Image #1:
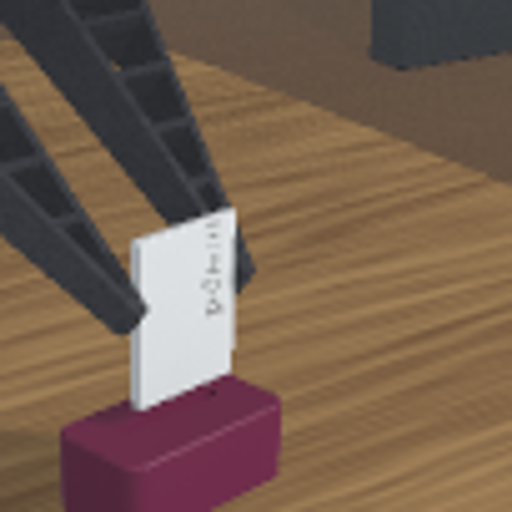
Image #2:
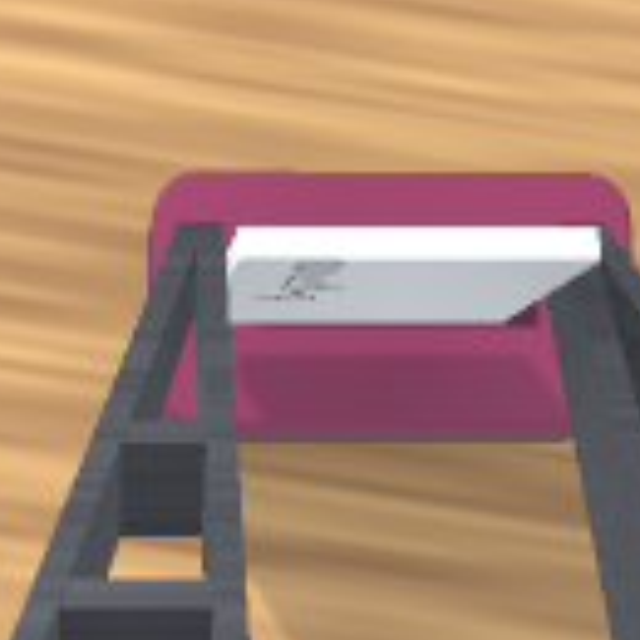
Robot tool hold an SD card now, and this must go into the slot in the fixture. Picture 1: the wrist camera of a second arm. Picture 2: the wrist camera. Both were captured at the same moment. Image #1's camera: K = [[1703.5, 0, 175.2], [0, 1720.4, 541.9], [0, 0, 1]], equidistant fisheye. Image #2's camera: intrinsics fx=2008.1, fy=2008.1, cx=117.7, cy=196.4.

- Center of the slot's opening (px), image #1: (168, 411)
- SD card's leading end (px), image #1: (182, 389)
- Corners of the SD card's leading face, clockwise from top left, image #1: (131, 407), (223, 368), (231, 371), (139, 411)
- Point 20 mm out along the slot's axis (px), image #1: (170, 310)
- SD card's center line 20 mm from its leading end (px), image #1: (183, 288)
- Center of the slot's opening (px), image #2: (394, 312)
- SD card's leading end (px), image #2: (353, 310)
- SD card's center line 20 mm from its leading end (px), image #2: (391, 272)
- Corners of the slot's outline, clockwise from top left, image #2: (248, 297), (539, 298), (540, 327), (249, 326)
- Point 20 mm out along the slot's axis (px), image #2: (437, 272)
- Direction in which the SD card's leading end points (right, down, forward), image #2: [-0.02, 0.19, 0.98]
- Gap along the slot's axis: 3.0 mm
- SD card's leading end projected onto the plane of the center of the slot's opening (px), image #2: (348, 315)
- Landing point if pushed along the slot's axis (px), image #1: (182, 404)
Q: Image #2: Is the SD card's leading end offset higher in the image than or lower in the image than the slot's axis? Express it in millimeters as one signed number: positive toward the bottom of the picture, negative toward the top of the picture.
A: 0.3
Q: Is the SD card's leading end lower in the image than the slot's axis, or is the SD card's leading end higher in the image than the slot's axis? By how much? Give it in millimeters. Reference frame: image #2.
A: 0.3 mm lower
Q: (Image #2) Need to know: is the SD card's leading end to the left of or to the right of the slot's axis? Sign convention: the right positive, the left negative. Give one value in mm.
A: -3.8
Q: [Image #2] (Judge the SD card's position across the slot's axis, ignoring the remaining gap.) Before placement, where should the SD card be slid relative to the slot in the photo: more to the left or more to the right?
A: It should be slid more to the right.
